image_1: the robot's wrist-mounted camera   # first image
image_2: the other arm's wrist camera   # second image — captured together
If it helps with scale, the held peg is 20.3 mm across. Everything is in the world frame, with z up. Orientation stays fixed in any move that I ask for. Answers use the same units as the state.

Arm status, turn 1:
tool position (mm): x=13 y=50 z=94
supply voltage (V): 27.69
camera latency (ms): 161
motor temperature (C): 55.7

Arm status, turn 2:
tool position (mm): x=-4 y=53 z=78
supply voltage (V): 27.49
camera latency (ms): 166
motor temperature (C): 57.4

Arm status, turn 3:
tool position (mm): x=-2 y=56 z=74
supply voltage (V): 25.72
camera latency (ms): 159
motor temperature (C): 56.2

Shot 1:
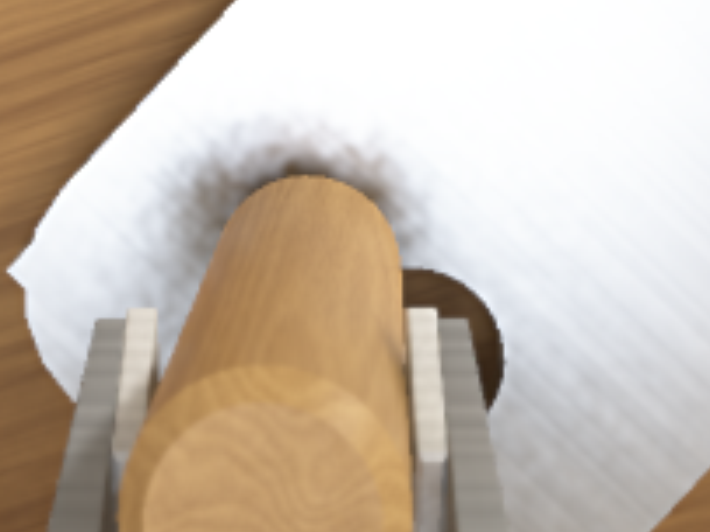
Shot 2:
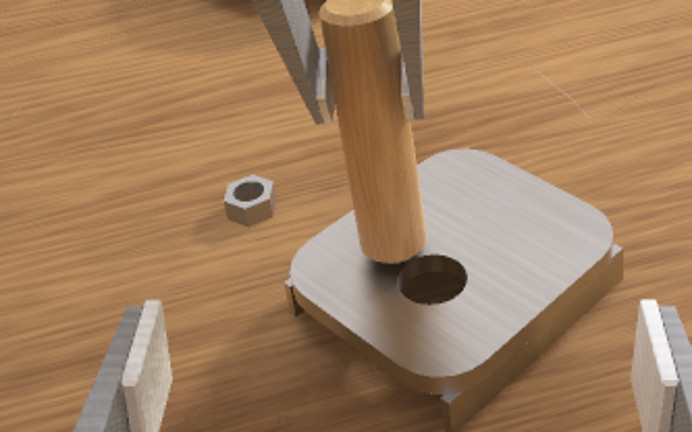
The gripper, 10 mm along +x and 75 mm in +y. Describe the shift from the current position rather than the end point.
x=10 y=75 z=0
